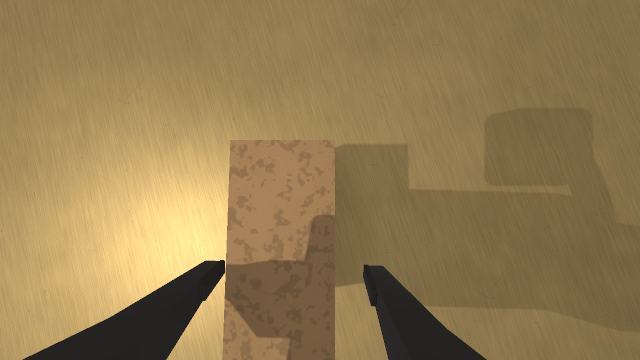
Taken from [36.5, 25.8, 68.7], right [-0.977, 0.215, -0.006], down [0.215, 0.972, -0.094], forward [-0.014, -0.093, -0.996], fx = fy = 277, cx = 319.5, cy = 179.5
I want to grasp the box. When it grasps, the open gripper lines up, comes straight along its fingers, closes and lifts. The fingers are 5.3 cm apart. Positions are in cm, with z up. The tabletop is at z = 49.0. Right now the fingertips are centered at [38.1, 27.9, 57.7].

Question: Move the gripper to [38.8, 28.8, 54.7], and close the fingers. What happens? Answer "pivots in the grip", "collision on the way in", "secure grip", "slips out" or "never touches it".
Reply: secure grip

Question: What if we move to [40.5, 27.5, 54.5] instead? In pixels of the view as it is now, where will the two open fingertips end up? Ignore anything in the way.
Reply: [197, 255] and [303, 258]

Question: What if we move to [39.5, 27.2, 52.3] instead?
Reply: [230, 240] and [321, 243]

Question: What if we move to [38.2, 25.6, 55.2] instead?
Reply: [231, 208] and [341, 211]

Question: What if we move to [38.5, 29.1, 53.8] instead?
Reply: [247, 275] and [348, 278]

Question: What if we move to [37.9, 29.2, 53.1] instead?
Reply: [261, 272] and [358, 275]

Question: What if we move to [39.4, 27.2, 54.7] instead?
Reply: [218, 244] and [325, 247]

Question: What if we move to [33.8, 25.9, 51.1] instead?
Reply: [322, 197] and [406, 199]
